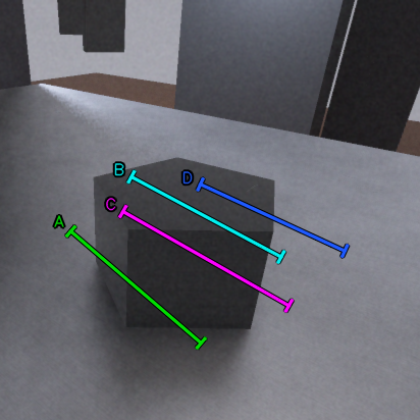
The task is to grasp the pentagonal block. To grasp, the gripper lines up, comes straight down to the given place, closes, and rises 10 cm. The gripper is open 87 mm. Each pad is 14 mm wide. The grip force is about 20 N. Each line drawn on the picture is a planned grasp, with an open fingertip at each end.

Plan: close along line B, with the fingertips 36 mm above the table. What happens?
It's held firmly, and lifts cleanly.
